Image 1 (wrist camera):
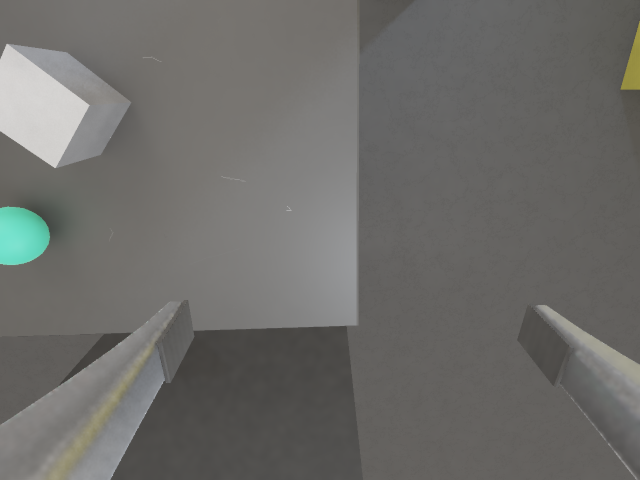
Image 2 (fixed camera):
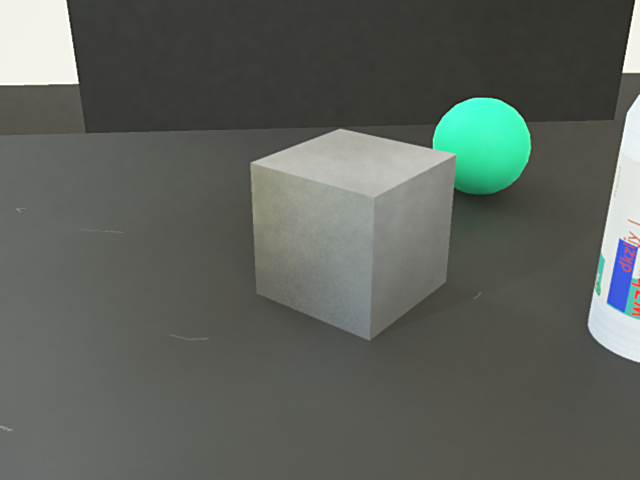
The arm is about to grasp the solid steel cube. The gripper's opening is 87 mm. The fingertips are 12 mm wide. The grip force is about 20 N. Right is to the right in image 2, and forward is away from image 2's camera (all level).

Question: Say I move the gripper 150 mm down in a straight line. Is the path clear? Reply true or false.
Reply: true
